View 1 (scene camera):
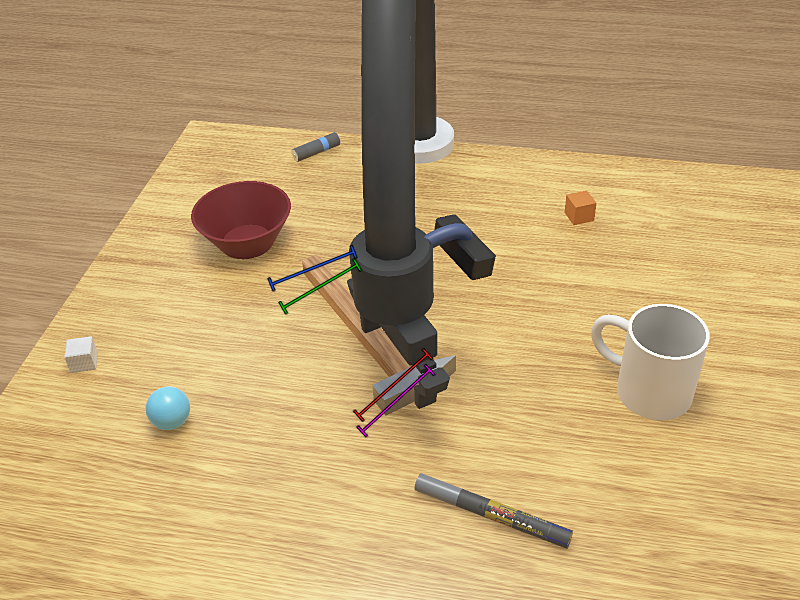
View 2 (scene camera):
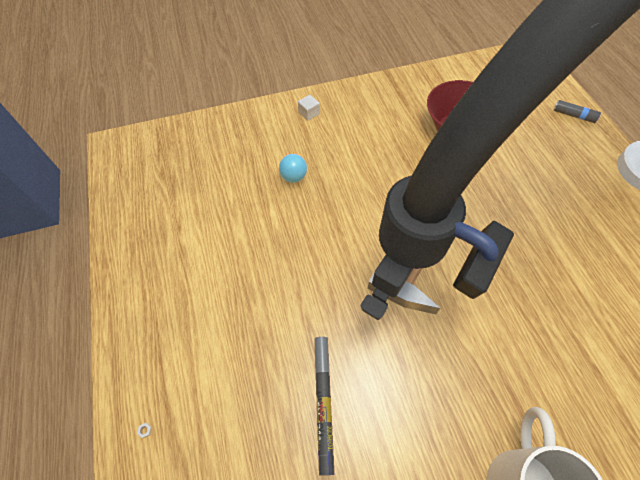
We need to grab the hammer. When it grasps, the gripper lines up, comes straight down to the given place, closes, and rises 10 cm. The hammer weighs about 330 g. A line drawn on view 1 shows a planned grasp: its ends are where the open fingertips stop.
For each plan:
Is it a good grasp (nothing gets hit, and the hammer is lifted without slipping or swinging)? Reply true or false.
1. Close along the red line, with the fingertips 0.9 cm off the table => true
